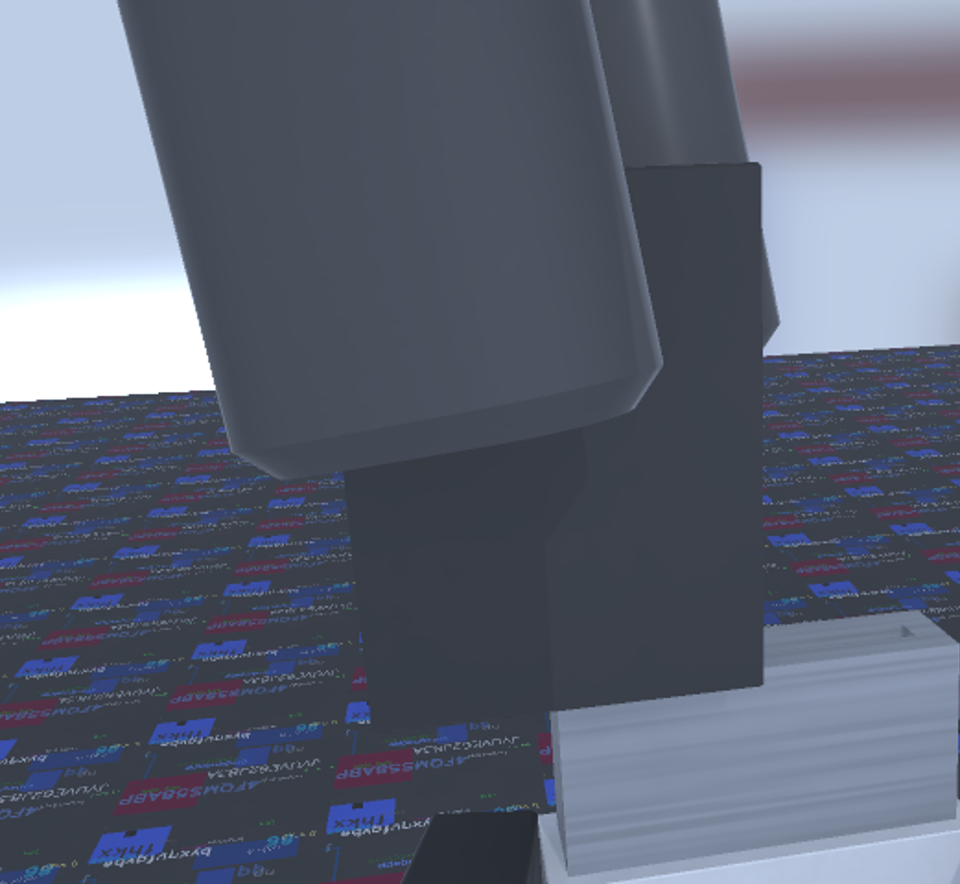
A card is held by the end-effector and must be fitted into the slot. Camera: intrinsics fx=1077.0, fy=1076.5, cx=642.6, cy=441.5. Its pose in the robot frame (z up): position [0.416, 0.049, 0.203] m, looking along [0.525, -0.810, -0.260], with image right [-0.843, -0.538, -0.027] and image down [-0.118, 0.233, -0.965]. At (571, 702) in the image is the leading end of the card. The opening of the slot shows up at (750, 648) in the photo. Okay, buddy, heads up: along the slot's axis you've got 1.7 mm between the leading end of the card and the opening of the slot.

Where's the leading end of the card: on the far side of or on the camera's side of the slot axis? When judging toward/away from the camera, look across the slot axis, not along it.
camera's side

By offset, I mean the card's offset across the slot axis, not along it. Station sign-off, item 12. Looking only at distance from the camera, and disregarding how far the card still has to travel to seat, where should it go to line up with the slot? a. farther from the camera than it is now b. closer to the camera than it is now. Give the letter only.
a

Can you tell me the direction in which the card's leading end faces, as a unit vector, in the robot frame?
[0.00, -0.01, -1.00]

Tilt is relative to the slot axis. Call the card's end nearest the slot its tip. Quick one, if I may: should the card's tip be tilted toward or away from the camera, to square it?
Toward

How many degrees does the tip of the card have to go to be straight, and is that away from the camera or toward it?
3.1°, toward the camera

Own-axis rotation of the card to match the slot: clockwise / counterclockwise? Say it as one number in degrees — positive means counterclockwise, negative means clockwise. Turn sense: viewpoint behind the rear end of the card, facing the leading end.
0.2

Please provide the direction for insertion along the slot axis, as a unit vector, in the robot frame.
[-0.04, 0.03, -1.00]

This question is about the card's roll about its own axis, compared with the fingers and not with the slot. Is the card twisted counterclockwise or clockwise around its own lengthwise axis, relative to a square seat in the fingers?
counterclockwise

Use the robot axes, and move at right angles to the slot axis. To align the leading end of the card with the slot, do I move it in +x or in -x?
-x

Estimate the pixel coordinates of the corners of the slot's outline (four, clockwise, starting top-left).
(581, 661), (902, 623), (915, 635), (586, 674)

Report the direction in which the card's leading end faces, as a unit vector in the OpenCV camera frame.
[0.03, 0.96, 0.26]

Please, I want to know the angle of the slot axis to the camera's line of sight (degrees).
66.9 degrees

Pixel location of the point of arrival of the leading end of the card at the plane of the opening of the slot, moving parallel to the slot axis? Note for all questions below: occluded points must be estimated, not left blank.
(573, 727)

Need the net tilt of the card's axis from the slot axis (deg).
3.2 degrees
